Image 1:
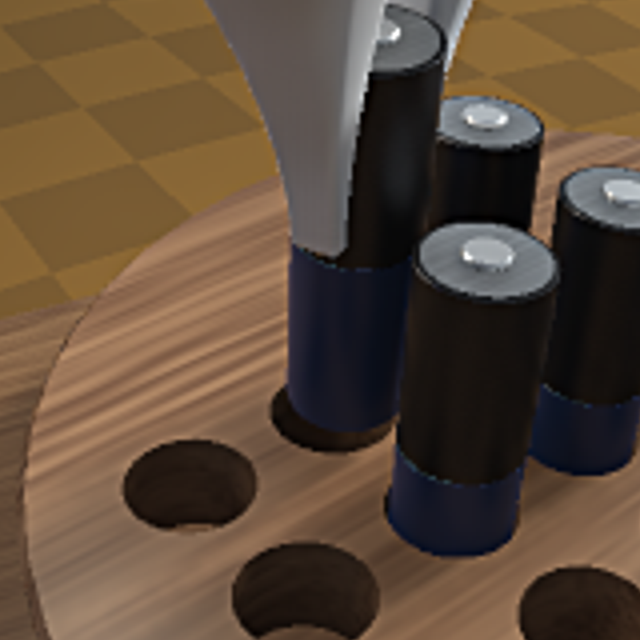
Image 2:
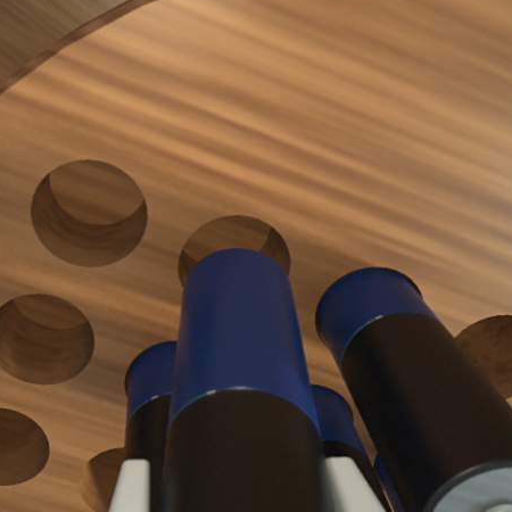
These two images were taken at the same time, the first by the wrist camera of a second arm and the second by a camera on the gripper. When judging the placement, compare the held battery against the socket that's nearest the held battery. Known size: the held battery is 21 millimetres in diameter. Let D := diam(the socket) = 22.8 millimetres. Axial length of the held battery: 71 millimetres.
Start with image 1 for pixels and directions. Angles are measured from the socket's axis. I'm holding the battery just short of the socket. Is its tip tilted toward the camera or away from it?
Away from the camera.

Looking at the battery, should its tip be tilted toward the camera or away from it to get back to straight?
toward

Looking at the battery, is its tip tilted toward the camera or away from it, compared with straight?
away

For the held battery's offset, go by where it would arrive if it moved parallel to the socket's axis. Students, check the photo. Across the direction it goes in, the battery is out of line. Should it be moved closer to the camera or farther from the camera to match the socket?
Farther

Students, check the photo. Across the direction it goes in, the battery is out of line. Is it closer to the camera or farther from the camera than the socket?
Closer

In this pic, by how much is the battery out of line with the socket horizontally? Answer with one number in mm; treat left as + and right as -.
-2 mm

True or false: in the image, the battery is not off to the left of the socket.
True
